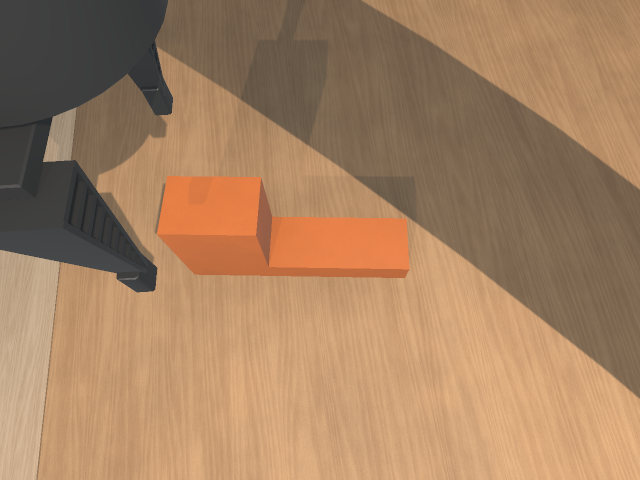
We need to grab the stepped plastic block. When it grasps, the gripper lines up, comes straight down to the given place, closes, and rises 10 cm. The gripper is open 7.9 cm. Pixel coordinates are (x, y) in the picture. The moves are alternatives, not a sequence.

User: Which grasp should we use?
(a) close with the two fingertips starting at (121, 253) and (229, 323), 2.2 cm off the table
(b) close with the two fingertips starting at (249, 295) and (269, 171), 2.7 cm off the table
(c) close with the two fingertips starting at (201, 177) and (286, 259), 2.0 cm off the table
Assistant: (b)

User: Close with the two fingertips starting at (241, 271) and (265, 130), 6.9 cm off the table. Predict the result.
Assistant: The fingers miss it, and close on air.

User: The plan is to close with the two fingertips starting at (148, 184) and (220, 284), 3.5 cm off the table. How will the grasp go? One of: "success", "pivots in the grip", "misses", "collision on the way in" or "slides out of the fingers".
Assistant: slides out of the fingers

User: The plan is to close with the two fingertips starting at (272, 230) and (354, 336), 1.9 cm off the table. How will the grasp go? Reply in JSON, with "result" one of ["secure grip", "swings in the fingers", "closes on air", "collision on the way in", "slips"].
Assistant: {"result": "collision on the way in"}

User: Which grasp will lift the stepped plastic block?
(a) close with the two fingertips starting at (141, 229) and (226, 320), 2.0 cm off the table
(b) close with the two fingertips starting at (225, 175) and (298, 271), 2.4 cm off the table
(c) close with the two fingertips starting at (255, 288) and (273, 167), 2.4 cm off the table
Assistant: (c)
